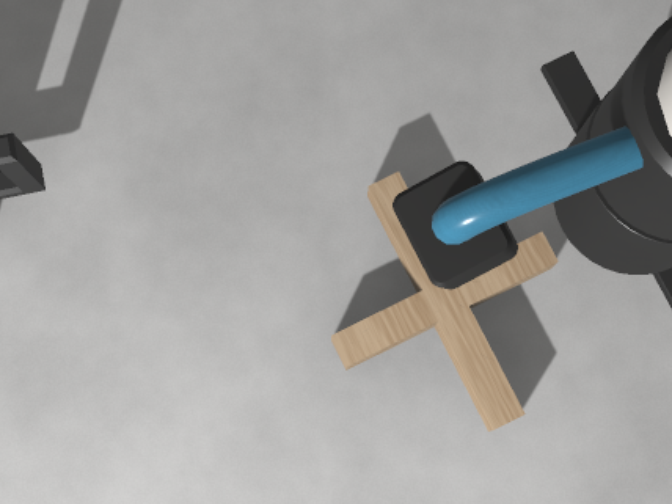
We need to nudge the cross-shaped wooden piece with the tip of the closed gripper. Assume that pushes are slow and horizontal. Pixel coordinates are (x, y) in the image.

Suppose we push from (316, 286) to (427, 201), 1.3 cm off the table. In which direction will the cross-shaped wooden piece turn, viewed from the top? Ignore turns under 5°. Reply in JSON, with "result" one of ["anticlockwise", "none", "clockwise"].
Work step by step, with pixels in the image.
In the image, it goes mostly right.
The center of mass is at (443, 301).
The push's line passes above the center of mass.
Pushing right, above the center of mass, turns it clockwise.
Answer: {"result": "clockwise"}
